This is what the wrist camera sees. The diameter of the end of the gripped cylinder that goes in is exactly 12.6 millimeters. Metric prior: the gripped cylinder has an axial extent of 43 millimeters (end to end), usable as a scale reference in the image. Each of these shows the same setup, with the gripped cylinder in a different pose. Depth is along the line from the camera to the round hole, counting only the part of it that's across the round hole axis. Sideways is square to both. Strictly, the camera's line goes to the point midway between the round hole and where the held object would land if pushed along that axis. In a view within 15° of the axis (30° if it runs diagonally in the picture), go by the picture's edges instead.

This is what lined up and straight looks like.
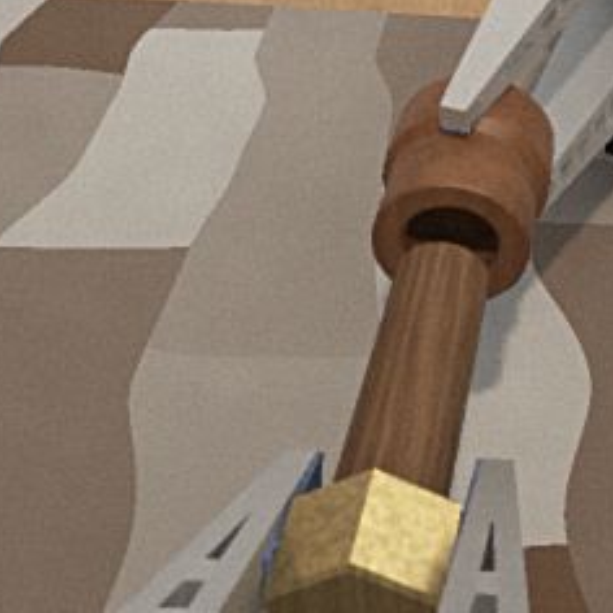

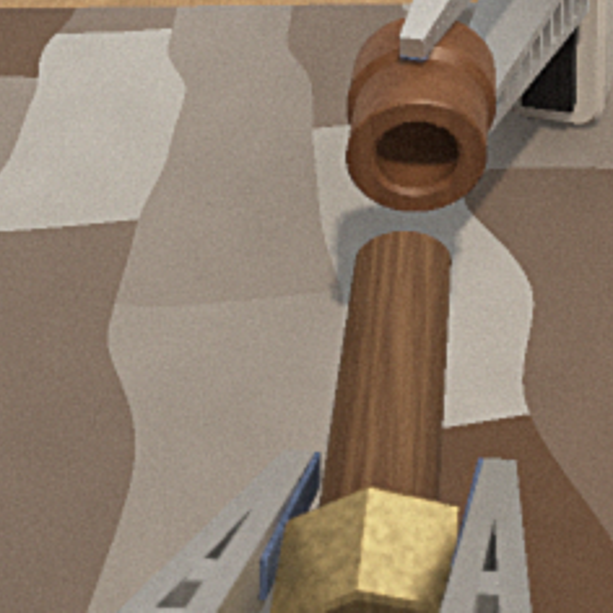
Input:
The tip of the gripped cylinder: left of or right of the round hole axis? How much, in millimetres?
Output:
left, 0.5 mm
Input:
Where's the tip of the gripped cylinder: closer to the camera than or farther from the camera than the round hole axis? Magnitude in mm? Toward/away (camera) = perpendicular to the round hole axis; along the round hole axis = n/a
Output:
closer, 5.9 mm
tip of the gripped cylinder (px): (403, 263)
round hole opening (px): (417, 158)
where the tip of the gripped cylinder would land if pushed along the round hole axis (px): (417, 128)

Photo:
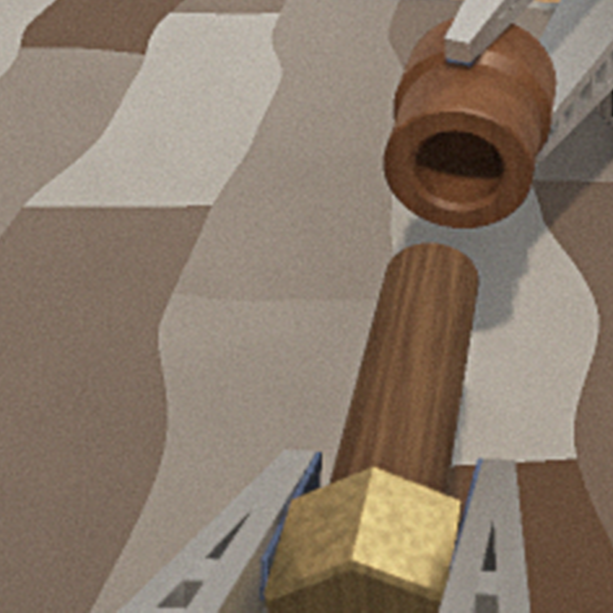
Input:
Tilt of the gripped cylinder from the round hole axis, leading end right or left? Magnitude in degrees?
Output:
left, 2.1°
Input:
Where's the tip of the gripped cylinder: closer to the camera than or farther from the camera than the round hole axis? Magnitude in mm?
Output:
farther, 4.4 mm
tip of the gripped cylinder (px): (432, 279)
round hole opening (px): (457, 171)
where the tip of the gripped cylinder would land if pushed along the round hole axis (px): (453, 195)

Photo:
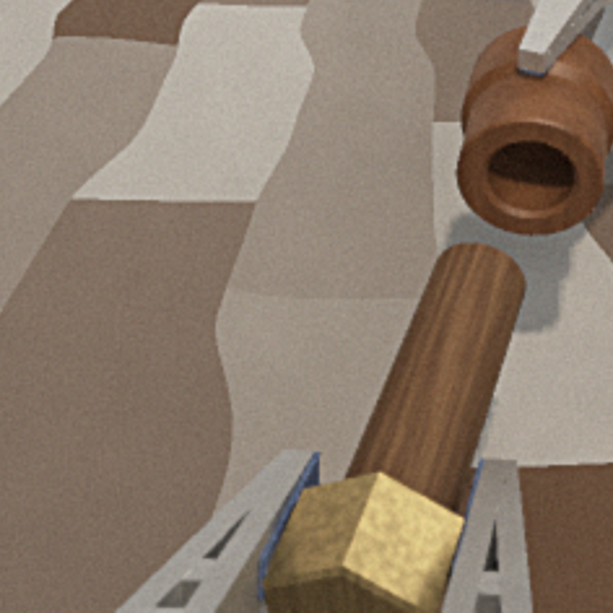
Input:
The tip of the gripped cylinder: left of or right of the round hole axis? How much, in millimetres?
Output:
left, 4.4 mm
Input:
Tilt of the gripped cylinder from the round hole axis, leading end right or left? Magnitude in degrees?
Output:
right, 7.5°
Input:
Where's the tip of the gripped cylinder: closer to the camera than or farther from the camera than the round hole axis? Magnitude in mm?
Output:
farther, 1.6 mm
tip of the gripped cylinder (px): (480, 278)
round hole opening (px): (529, 180)
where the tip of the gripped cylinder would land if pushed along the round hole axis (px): (499, 183)

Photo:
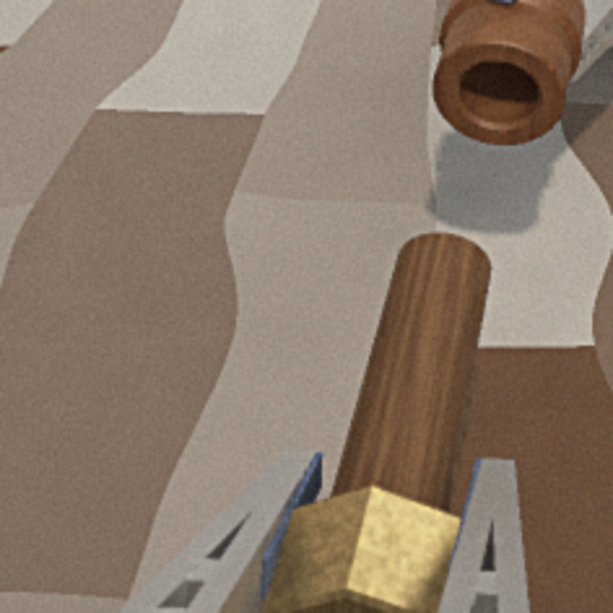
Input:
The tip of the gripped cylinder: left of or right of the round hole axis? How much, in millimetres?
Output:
left, 1.6 mm
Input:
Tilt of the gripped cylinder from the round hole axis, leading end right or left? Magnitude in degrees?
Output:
left, 1.2°
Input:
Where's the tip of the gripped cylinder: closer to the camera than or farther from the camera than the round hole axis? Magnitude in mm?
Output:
closer, 2.1 mm
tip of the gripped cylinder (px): (444, 265)
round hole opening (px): (498, 96)
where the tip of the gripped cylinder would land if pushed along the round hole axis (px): (490, 84)

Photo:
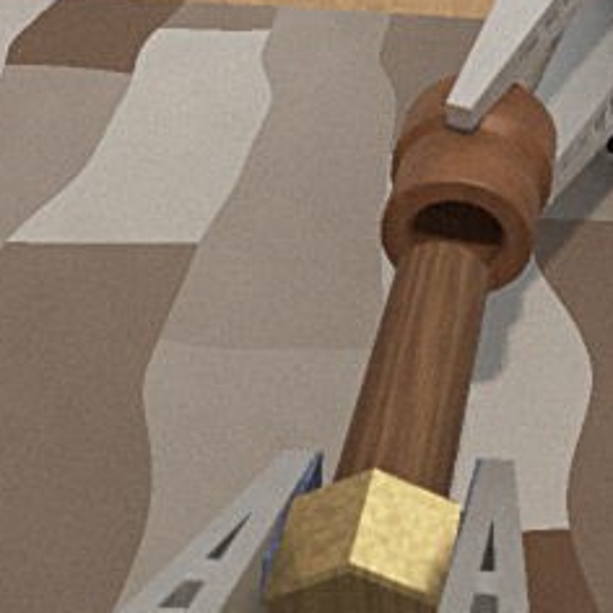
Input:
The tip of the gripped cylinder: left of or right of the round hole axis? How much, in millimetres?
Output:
left, 0.6 mm
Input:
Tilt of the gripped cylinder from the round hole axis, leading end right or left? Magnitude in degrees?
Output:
0.0°
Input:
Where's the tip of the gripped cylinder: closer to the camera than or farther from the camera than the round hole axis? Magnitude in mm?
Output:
closer, 2.7 mm
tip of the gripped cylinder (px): (442, 278)
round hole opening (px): (456, 240)
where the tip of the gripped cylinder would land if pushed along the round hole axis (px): (455, 225)

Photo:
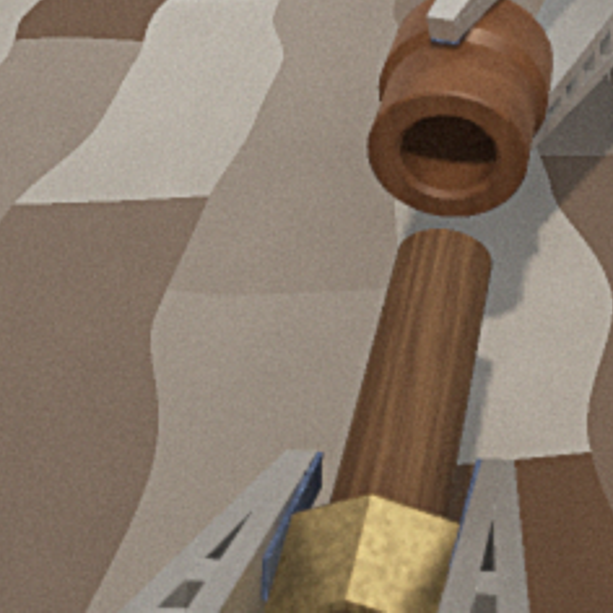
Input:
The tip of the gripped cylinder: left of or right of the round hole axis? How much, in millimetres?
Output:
right, 3.0 mm
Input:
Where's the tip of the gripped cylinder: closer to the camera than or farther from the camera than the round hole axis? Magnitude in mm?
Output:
farther, 8.1 mm
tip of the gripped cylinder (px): (444, 259)
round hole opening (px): (447, 157)
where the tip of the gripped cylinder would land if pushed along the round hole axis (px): (457, 206)

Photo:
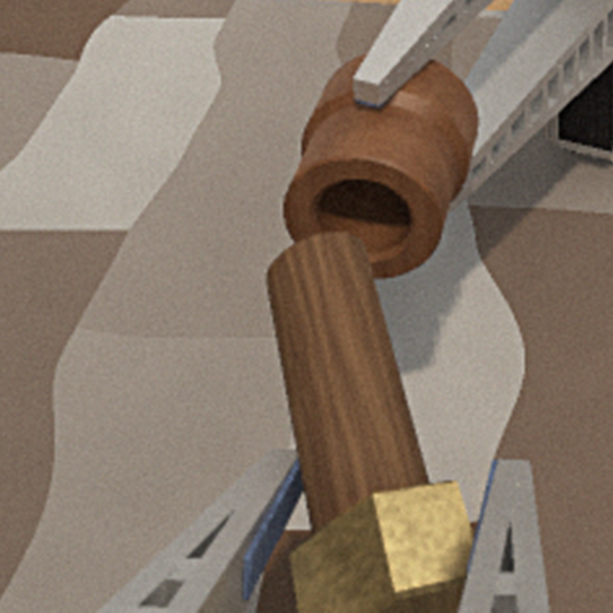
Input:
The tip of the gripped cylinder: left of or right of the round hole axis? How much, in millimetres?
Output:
left, 3.5 mm
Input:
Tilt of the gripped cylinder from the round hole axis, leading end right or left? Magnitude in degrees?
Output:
left, 29.0°
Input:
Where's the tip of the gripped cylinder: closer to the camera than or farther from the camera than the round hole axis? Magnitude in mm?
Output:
closer, 0.3 mm
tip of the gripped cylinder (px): (316, 265)
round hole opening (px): (362, 221)
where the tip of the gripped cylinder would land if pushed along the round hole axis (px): (338, 211)
